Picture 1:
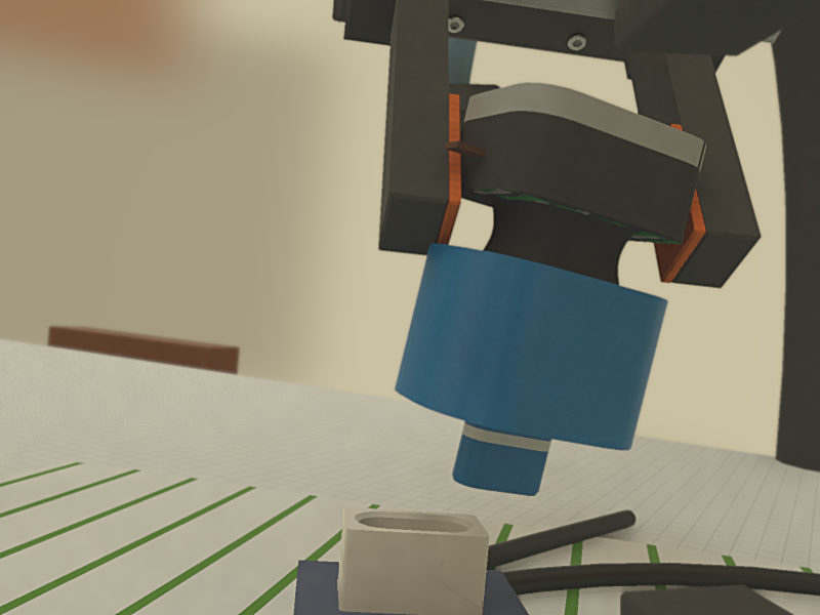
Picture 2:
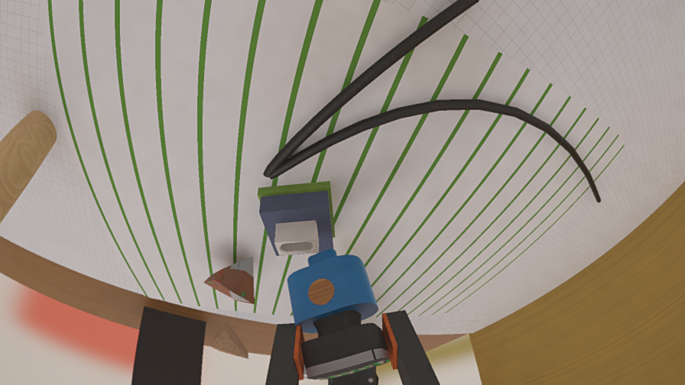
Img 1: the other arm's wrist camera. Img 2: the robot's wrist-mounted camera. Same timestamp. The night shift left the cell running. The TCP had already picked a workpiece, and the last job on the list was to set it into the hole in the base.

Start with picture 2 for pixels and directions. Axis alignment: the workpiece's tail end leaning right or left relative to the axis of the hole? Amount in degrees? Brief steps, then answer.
Leading end at (321, 254)
50 mm back along its center line: (340, 331)
If it were straight, that would be at (327, 333)
The difference has a component of 13.9 px right
At about 1.87 px/mm, that's 13.9 / 1.87 = 7.4 mm
Its tail end leans asin(7.4 / 50) = 9° that way, so its leading end points left
=> right, 9°

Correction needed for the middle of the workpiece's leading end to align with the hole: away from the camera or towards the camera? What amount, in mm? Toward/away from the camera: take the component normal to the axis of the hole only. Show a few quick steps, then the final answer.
Picture 2: leading end at (321, 254), hole at (297, 247)
Picture 1: leading end at (494, 486), hole at (414, 521)
Let g be the gap along the axis, d the offset away from picture 2's camera, and s the offset to the right in picture 2
s ≈ 15.0 mm
In picture 2 it looks 4.5 mm out along the axis: 0.84 g + 0.54 d - 0.03 s = 4.5
In picture 1 it looks 7.9 mm out along the axis: 0.97 g - 0.26 d + 0.01 s = 7.9
Solving: g = 7.4 mm, d = -2.3 mm
=> away, 2.3 mm

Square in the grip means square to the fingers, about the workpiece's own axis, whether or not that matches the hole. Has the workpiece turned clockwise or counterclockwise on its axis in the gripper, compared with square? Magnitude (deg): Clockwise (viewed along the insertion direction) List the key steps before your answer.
Across its leading end, its midline runs from (308, 259) to (334, 250)
Square in the fingers, that would run from (307, 257) to (335, 251)
So it's rolled about 17° counterclockwise
=> counterclockwise, 17°

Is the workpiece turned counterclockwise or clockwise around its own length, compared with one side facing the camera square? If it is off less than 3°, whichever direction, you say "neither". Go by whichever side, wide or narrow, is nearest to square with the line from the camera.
counterclockwise

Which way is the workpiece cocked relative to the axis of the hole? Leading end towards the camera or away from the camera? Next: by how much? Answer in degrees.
towards, 1°

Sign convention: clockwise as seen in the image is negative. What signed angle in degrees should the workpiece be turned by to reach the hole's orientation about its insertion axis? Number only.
-17
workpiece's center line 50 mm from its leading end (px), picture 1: (556, 235)
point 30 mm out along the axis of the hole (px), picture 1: (428, 365)
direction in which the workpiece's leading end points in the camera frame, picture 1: [-0.24, 0.97, 0.03]
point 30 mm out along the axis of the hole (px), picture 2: (297, 290)
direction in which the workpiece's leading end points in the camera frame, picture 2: [-0.24, -0.72, 0.65]
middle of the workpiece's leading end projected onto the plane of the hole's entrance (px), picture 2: (320, 244)
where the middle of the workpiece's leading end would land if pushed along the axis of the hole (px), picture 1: (491, 524)
